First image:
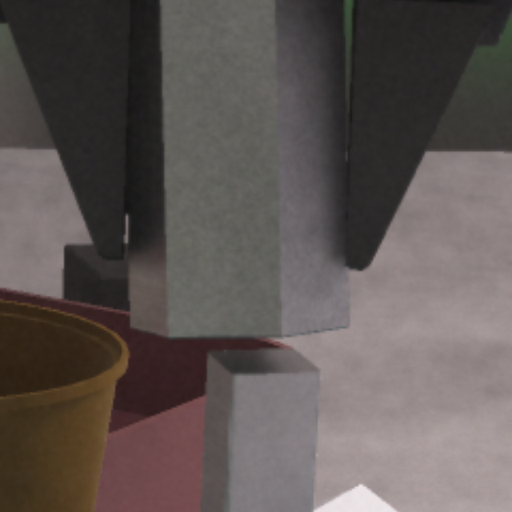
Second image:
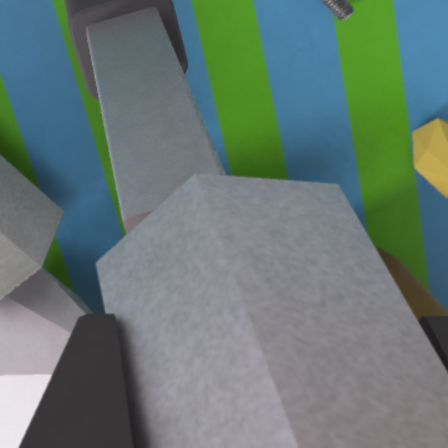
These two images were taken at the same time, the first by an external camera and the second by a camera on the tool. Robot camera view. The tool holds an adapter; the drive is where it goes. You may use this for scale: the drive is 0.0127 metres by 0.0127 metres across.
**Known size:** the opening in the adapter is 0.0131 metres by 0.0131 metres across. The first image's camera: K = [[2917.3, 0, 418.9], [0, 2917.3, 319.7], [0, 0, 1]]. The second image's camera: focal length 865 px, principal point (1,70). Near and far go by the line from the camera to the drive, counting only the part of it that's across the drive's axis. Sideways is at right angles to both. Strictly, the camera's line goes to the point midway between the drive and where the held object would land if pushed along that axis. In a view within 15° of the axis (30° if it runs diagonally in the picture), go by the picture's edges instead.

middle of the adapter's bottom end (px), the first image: (239,328)
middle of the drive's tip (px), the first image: (263,361)
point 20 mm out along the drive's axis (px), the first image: (271,217)
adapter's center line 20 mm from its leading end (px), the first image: (236,180)
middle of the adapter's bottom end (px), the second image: (230,268)
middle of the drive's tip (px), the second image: (189,249)
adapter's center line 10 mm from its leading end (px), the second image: (258,343)
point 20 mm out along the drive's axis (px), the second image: (228,380)
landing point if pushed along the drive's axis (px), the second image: (221,242)
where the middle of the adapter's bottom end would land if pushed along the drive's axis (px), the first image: (238,361)
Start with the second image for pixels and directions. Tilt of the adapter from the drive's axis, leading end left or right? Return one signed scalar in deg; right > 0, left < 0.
-1
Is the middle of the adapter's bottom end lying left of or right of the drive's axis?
right
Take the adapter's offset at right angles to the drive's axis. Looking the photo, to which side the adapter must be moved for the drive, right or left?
Left
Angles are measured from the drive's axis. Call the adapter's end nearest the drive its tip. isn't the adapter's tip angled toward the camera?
yes
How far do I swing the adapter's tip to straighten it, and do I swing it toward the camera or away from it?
9°, away from the camera
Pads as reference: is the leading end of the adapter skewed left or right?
left
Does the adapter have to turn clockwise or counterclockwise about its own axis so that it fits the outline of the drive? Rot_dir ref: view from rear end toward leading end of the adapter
clockwise
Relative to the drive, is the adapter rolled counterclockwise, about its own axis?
yes
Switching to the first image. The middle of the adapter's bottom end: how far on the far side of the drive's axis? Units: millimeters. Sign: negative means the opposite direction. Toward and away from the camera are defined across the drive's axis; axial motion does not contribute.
-0.9
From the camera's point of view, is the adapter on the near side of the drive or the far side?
The near side.
